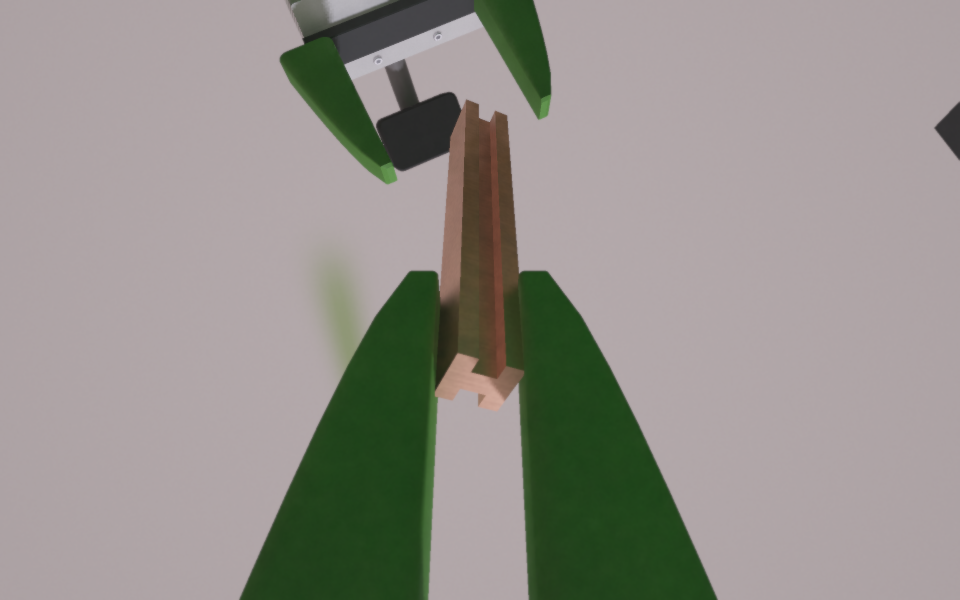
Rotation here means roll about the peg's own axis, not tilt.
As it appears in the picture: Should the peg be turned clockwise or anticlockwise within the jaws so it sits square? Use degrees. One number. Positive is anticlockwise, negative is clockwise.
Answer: 22
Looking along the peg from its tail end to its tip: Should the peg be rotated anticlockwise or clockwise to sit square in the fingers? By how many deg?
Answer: Anticlockwise, 22°
